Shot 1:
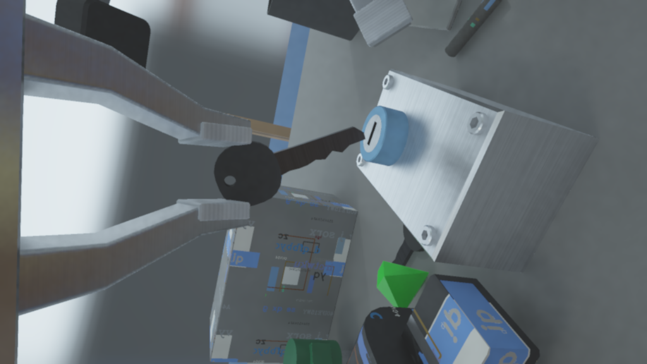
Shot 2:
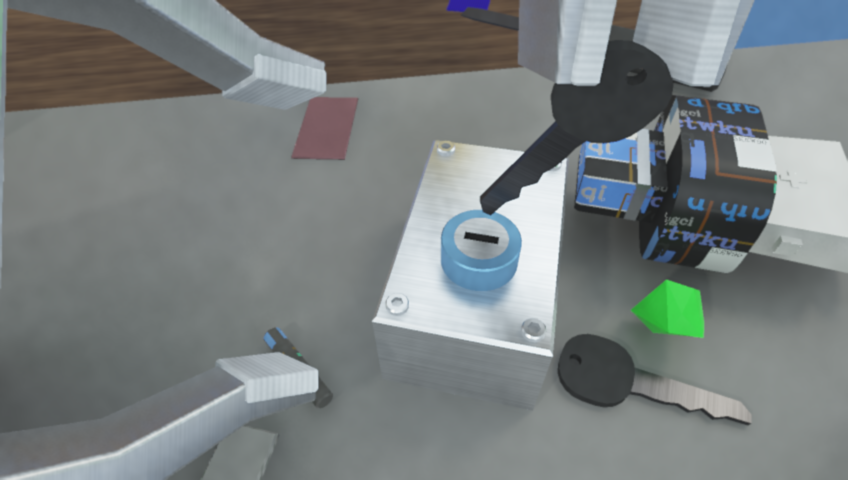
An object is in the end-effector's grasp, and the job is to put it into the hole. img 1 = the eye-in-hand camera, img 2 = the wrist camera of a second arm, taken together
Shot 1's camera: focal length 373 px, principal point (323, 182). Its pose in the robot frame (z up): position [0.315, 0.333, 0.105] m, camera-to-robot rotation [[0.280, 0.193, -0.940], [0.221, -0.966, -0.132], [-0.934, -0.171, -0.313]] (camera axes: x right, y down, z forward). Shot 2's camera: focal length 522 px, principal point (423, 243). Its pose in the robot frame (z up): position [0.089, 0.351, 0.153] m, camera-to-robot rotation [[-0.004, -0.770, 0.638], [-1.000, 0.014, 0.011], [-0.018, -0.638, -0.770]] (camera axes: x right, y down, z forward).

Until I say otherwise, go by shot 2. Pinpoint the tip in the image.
(486, 211)
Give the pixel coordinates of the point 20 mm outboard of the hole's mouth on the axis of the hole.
(487, 184)
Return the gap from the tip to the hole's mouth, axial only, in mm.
5.2
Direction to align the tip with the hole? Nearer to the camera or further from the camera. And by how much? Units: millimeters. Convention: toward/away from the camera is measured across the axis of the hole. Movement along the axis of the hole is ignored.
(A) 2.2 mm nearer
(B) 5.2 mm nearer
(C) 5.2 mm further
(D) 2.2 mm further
B
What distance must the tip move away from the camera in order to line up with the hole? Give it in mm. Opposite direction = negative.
-5.2
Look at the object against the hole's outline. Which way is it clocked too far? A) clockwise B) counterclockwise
B
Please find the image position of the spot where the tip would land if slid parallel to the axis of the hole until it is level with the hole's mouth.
(485, 224)
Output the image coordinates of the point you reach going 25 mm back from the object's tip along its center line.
(548, 153)
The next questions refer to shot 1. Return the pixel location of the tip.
(363, 135)
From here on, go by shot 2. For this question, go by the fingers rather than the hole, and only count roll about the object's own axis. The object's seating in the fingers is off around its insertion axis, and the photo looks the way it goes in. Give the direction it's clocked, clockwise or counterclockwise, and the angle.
clockwise, 15°
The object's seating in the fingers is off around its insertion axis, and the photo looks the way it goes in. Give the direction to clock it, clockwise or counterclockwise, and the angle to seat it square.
counterclockwise, 15°
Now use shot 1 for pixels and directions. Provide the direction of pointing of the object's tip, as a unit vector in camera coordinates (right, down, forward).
[0.94, -0.33, 0.13]
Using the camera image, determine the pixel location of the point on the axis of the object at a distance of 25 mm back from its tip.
(300, 156)
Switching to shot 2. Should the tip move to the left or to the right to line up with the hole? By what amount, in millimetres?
0.7 mm left
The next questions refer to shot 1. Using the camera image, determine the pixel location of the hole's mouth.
(372, 133)
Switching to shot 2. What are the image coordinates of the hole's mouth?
(481, 237)
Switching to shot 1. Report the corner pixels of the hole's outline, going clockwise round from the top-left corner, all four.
(374, 121), (377, 122), (369, 146), (367, 143)
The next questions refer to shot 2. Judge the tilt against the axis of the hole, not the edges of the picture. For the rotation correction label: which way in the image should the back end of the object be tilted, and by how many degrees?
Left, 31°
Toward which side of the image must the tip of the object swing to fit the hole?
Right
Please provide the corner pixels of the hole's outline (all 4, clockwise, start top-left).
(465, 231), (499, 237), (498, 244), (463, 238)
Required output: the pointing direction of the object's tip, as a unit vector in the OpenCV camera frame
[-0.49, 0.50, 0.72]
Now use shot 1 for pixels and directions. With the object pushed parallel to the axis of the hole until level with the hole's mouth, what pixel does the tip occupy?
(376, 138)
